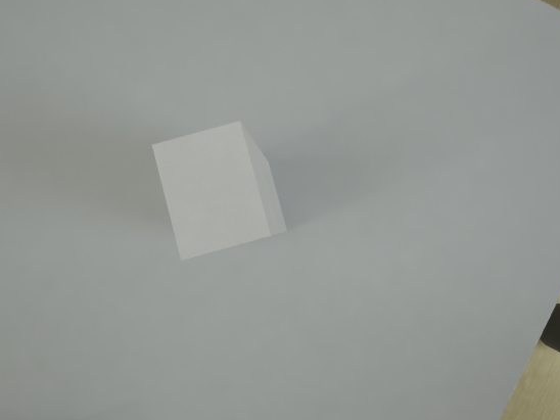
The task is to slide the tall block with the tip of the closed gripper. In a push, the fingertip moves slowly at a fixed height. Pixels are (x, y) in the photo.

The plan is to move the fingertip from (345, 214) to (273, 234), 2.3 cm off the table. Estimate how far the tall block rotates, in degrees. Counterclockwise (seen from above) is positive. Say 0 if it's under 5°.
-16
